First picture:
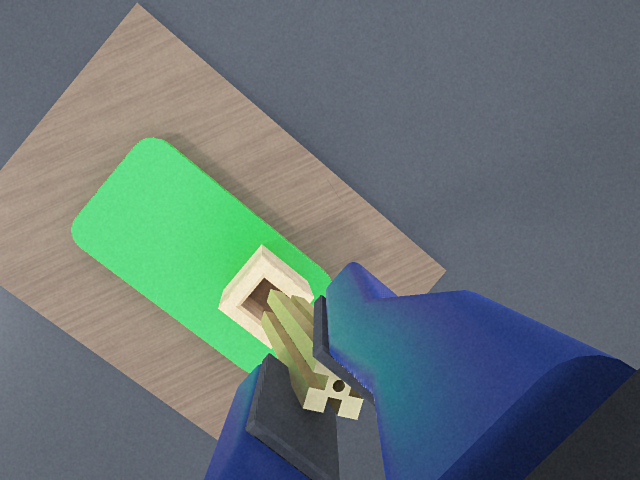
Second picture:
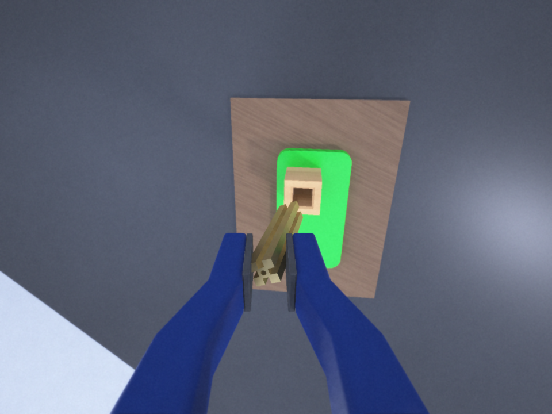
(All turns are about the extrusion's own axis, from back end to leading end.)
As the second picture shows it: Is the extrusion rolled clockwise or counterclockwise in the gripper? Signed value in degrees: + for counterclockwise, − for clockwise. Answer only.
22

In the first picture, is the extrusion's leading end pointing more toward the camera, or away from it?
away
